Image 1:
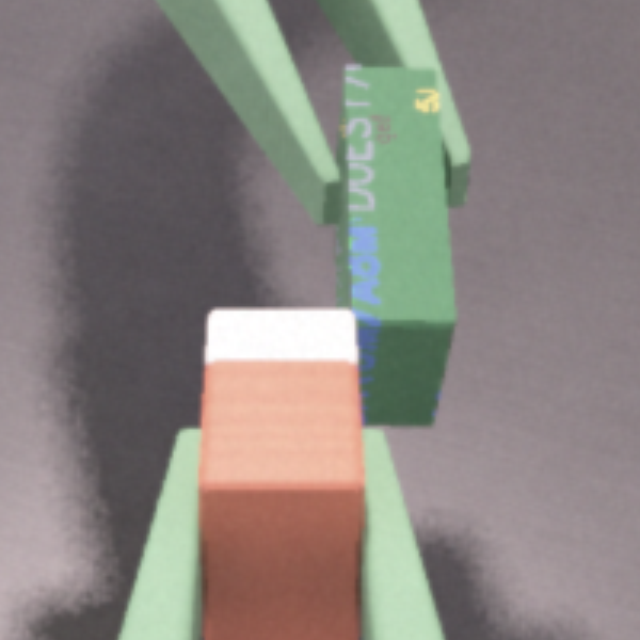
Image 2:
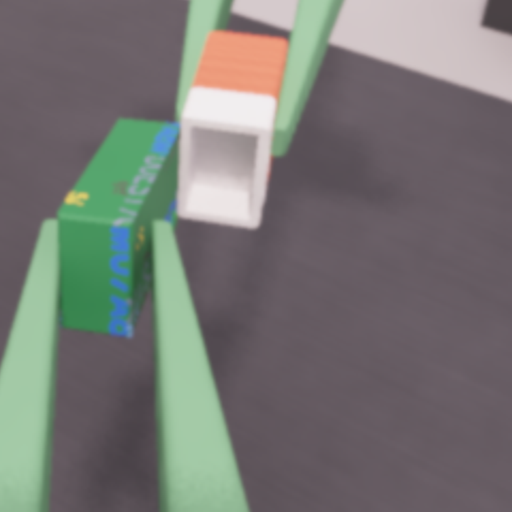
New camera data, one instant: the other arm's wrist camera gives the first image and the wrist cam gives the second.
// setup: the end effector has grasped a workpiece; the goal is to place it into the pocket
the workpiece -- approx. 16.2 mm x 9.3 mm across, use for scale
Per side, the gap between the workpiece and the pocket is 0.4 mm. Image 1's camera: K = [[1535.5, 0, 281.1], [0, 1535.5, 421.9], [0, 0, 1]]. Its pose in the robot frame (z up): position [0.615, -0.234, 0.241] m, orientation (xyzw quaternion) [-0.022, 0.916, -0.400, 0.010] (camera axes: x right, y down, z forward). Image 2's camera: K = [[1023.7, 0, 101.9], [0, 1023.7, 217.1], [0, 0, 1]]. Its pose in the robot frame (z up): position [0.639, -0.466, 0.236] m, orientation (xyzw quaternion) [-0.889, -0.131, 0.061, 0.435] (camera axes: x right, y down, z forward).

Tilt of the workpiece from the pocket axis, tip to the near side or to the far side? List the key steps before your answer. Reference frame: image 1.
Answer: Tip at (395, 378)
30 mm back along its center line: (383, 150)
If it were straight, that would be at (379, 216)
The difference has a component of 70.6 px to the near side
At about 8.28 px/mm, that's 70.6 / 8.28 = 8.5 mm
Its tail end leans asin(8.5 / 30) = 16° that way, so its tip points to the far side
Answer: far side

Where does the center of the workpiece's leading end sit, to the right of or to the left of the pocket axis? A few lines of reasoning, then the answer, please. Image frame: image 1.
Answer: Tip at (395, 378), pocket at (281, 399)
Gap along the axis ≈ 2.3 mm
Pushed straight in, it lands at (396, 393)
Its miss has a component of 115.1 px right
Scale that way ≈ 10.84 px/mm
Offset = 115.1 / 10.84 = 10.6 mm
Answer: right

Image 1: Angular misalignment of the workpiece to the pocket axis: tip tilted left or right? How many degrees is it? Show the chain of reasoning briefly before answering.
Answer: Tip at (395, 378)
30 mm back along its center line: (383, 150)
If it were straight, that would be at (379, 216)
The difference has a component of 6.0 px right
At about 9.39 px/mm, that's 6.0 / 9.39 = 0.6 mm
Its tail end leans asin(0.6 / 30) = 1° that way, so its tip points left
Answer: left, 1 degree

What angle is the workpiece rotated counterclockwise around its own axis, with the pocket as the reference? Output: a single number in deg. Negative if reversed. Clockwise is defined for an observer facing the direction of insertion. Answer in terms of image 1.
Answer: 3
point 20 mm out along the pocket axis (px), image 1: (281, 282)
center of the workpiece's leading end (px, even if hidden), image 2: (149, 170)
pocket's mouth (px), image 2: (221, 174)
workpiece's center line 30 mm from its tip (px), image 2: (102, 262)
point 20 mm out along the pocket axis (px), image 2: (198, 266)
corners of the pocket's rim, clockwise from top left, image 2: (190, 125), (259, 134), (249, 220), (186, 210)
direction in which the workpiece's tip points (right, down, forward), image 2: [0.24, -0.42, 0.87]
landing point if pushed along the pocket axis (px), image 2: (152, 161)
